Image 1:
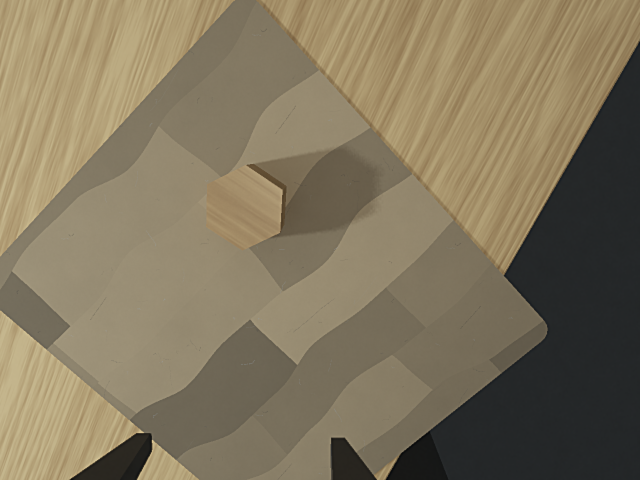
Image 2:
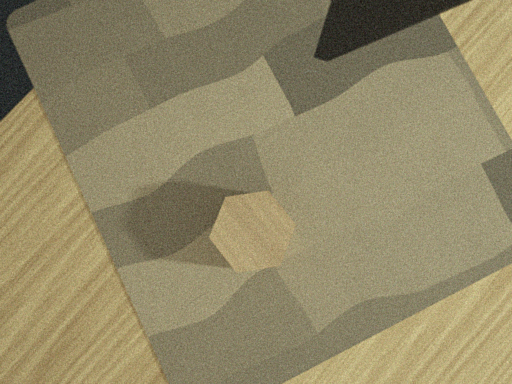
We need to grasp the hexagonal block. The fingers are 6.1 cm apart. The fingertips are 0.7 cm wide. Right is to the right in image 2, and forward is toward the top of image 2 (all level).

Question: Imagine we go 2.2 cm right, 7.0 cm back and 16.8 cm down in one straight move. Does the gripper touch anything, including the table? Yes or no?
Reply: Yes
